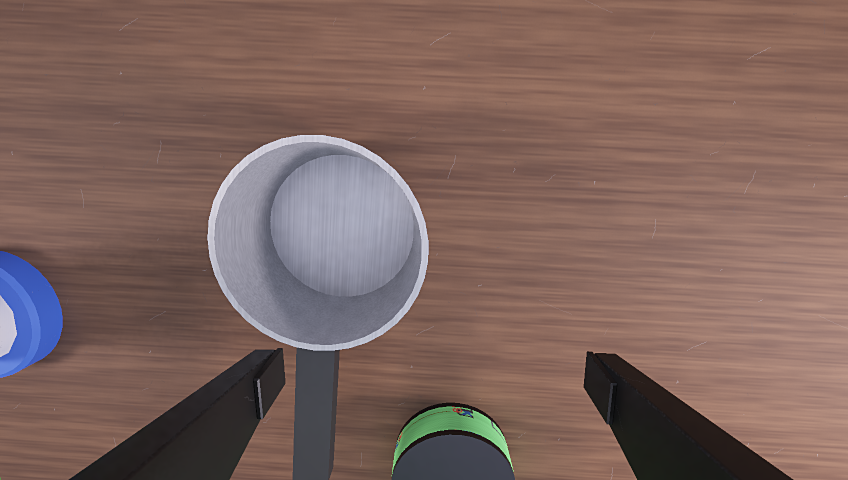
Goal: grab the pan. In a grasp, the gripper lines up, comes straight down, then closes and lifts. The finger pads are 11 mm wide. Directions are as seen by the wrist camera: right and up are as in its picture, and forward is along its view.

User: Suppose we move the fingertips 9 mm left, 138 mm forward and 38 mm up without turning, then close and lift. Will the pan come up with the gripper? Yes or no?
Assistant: Yes

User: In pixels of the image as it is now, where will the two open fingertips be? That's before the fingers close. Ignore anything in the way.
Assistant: (347, 235) and (481, 235)

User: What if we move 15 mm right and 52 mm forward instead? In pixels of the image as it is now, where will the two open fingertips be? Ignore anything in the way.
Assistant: (366, 325) and (571, 327)

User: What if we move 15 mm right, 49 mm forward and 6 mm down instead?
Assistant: (365, 342) and (574, 344)

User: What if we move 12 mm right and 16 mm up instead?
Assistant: (327, 309) and (627, 311)

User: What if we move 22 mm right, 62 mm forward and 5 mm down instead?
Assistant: (385, 331) and (578, 333)

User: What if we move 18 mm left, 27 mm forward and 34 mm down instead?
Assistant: (258, 439) and (498, 443)

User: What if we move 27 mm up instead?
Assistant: (284, 267) and (584, 269)

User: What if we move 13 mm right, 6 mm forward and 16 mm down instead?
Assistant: (337, 413) and (622, 417)

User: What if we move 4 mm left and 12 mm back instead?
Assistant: (252, 380) and (589, 385)
